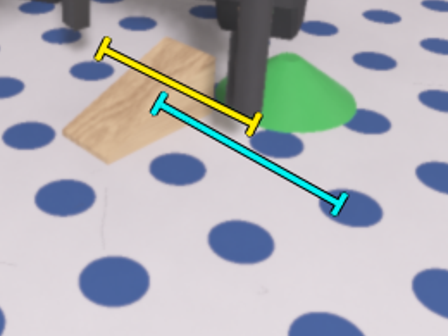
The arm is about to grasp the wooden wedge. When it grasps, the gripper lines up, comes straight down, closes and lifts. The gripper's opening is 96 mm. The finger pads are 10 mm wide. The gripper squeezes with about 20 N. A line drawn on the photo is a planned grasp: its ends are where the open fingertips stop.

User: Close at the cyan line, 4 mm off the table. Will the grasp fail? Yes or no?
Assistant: Yes
